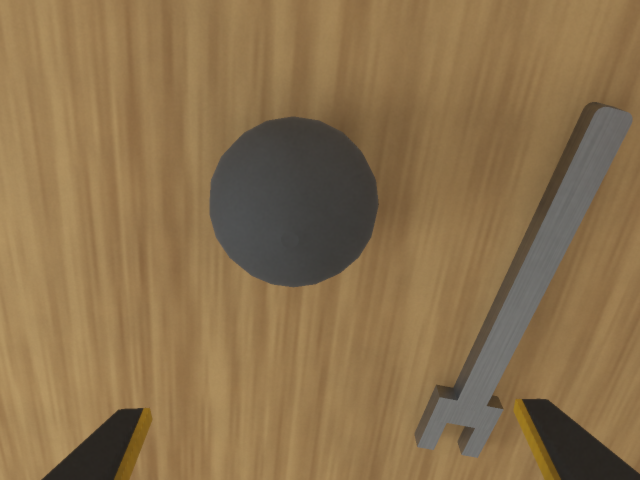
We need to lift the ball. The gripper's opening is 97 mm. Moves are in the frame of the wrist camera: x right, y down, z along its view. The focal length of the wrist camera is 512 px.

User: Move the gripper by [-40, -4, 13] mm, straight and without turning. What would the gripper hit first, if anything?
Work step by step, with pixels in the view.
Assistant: Path of the gripper's tip: [331, 408] to [193, 379]
Height above the table: 99 mm to 85 mm
Nothing is in the way.
Answer: Nothing

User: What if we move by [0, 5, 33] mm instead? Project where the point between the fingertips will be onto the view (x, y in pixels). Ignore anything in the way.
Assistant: [329, 391]

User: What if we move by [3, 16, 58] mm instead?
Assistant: [337, 401]
